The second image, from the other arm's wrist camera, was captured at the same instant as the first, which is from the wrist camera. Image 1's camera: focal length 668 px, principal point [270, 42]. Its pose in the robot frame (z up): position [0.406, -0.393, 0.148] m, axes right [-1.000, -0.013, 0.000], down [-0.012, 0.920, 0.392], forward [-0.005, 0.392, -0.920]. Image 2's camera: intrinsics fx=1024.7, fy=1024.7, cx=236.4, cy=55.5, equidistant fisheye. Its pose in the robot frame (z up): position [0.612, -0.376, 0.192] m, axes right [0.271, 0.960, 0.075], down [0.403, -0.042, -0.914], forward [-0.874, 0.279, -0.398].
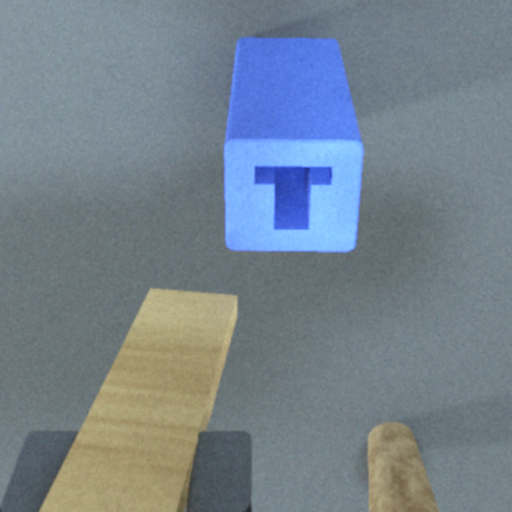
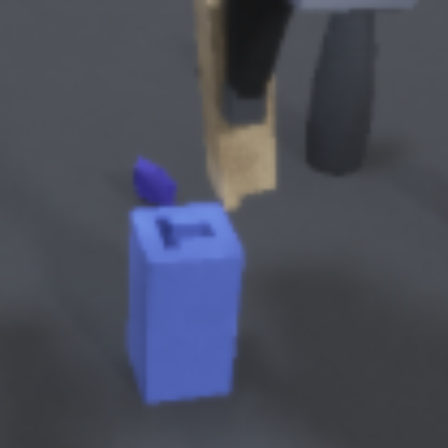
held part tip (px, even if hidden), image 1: [195, 327]
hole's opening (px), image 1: [292, 198]
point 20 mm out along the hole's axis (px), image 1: [296, 276]
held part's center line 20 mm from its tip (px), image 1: [159, 427]
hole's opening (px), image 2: [186, 231]
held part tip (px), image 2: [244, 187]
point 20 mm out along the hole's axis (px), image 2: [190, 163]
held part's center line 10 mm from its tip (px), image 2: [242, 154]
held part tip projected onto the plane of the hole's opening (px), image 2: [237, 263]
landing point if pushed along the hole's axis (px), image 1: [207, 237]
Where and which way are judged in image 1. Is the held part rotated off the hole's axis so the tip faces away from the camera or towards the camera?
away
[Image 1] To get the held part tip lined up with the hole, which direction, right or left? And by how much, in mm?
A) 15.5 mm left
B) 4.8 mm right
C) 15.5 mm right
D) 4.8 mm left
C
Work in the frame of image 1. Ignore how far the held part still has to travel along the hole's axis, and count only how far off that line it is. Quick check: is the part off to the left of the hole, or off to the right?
It's off to the left.
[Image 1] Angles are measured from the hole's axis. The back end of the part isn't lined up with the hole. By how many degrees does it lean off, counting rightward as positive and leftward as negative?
-7.4°
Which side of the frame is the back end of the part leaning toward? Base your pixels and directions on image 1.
Left
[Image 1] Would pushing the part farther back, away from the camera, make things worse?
Yes
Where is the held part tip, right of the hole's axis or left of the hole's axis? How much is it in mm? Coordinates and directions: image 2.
13.3 mm right
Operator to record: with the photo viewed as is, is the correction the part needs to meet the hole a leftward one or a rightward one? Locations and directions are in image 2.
Leftward
